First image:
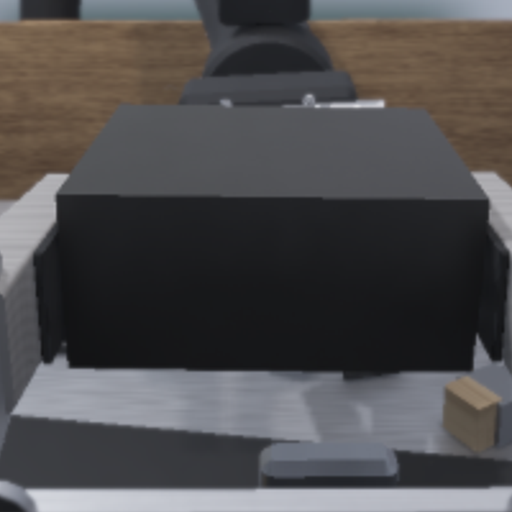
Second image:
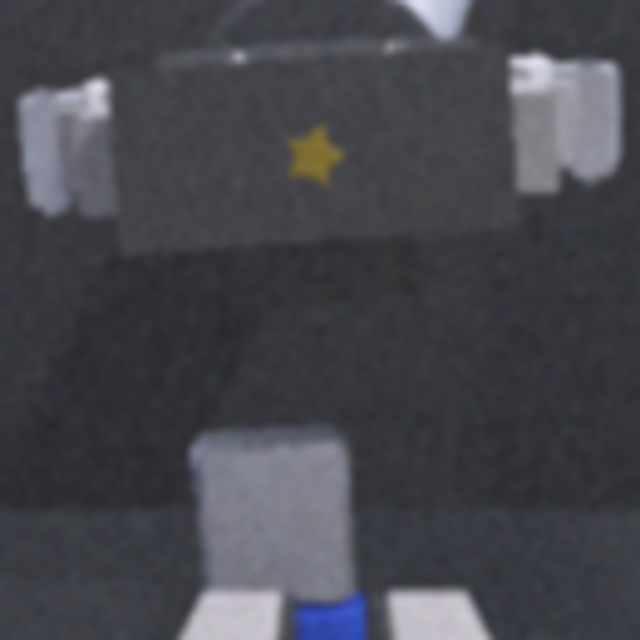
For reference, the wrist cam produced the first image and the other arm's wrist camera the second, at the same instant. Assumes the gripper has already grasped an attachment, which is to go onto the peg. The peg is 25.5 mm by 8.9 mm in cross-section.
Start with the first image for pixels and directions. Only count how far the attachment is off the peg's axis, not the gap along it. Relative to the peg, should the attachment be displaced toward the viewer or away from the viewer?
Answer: Away from the viewer
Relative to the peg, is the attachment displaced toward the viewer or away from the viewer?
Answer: Toward the viewer
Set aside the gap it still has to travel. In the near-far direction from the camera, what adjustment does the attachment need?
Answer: Move it farther from the camera.
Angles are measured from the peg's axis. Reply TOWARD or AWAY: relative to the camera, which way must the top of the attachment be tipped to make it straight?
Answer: AWAY
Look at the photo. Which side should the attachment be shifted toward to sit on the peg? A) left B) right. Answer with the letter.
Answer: B
